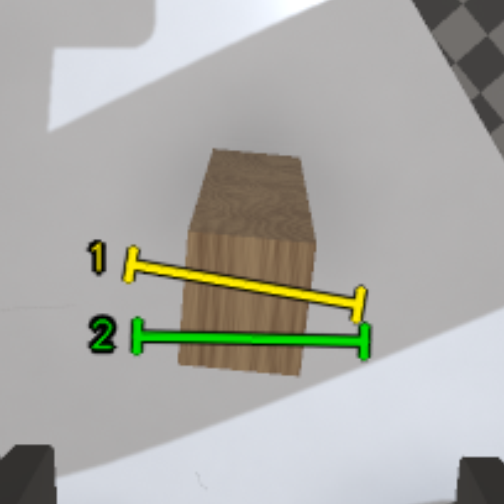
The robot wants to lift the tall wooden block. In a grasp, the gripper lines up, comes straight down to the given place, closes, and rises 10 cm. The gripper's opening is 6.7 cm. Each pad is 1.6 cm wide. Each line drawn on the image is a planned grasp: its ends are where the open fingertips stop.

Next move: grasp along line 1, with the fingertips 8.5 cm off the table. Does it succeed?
Yes
